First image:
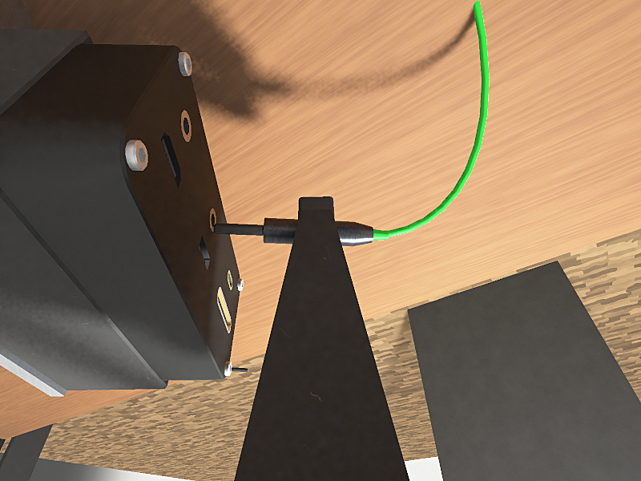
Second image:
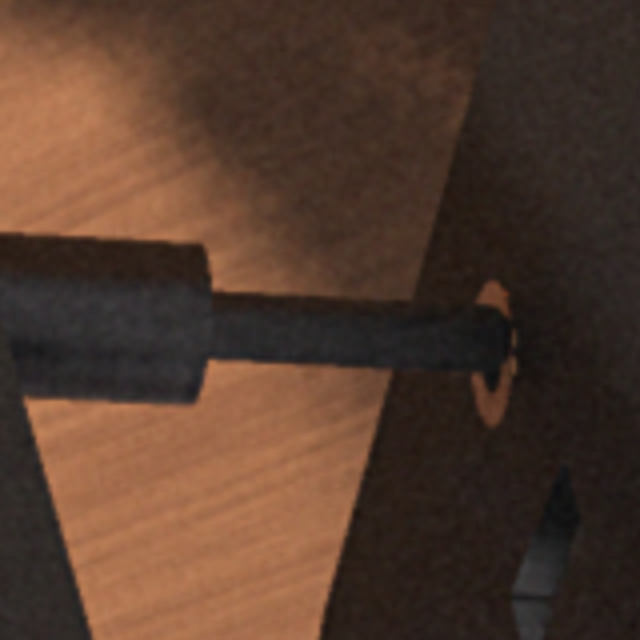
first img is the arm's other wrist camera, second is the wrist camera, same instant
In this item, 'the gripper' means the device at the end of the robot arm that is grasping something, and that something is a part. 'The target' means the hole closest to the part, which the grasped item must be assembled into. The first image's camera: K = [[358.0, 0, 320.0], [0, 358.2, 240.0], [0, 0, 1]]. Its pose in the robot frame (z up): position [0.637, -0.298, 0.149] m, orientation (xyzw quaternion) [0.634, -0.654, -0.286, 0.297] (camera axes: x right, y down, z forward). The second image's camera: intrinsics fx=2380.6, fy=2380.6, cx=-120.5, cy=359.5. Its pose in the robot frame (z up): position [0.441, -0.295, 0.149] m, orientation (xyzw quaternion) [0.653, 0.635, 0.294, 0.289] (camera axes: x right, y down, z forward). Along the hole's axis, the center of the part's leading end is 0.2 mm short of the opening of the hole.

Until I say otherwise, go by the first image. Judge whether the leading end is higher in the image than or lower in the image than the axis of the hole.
Lower
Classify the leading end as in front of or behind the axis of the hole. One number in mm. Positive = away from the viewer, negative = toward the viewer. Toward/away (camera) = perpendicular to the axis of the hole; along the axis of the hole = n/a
1.0
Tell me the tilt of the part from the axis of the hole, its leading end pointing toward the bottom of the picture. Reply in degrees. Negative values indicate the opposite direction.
-2
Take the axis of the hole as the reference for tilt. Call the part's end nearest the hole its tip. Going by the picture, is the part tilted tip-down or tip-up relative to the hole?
tip-up
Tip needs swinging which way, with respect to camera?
Away from the camera.
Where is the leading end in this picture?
[214, 228]
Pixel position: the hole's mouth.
[212, 220]
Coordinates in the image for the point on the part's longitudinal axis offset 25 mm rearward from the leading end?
[283, 231]
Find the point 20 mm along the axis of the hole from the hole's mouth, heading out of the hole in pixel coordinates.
[268, 220]
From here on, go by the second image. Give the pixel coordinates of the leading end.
[503, 340]
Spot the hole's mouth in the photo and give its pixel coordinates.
[492, 353]
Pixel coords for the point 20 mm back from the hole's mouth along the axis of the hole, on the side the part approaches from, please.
[152, 352]
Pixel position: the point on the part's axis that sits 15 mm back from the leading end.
[246, 327]
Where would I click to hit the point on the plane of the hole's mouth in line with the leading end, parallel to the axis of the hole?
[507, 340]
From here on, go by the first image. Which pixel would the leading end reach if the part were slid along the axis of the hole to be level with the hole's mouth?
[213, 228]
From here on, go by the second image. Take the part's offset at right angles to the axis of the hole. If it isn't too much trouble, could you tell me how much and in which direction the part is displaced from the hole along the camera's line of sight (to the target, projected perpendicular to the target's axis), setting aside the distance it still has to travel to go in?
3.0 mm toward the camera
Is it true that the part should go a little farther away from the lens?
Yes
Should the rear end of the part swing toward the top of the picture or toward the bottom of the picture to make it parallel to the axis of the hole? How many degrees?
3° down
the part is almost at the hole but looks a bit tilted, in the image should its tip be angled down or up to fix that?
its tip should be angled up.
